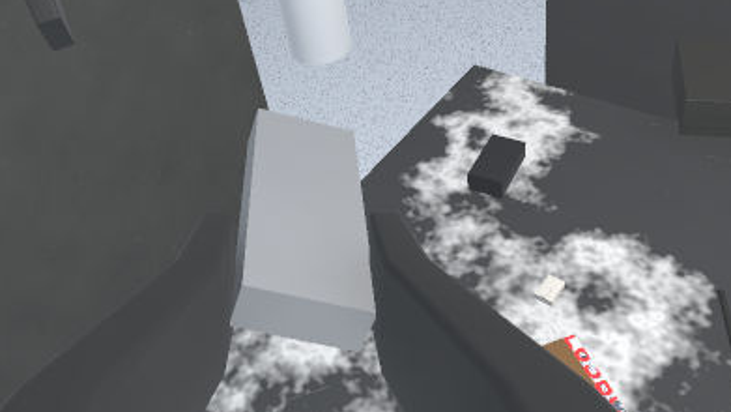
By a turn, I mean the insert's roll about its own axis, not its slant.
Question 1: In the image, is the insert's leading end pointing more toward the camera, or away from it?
Away
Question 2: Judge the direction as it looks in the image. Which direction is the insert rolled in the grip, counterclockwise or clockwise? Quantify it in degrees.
Clockwise, 17 deg
